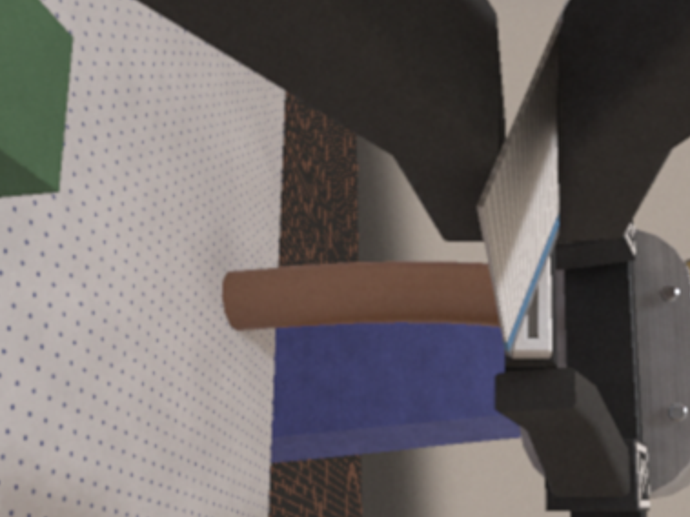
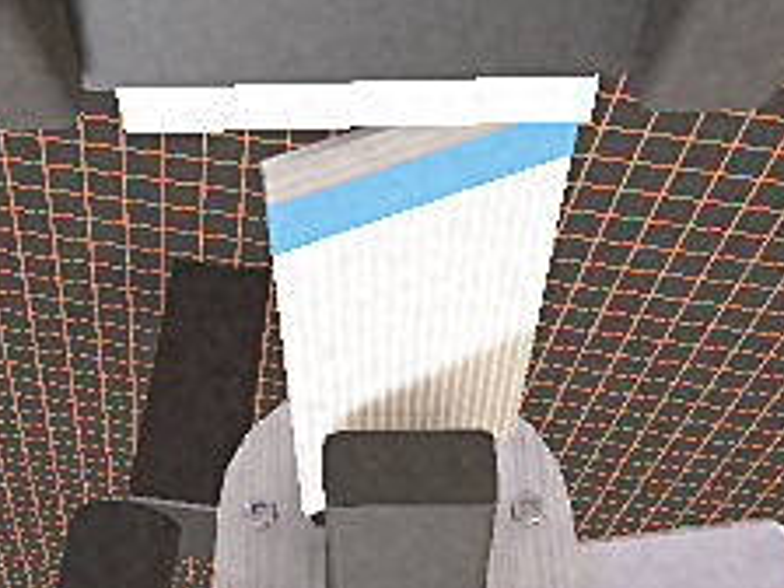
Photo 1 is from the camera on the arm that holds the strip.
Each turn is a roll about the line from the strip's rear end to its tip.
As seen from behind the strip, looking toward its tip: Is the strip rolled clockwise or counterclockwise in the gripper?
Clockwise

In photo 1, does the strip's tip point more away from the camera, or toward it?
Away

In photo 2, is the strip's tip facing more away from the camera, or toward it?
Toward

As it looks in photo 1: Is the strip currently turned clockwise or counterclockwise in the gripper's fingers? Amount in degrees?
21° clockwise

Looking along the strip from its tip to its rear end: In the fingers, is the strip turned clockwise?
No
